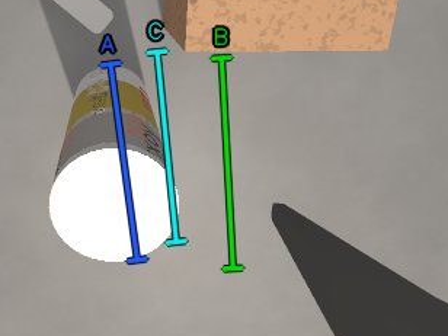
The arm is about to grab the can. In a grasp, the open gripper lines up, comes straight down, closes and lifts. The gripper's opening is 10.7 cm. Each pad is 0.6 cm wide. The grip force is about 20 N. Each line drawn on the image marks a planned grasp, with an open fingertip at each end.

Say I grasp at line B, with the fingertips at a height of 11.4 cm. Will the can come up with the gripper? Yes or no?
No
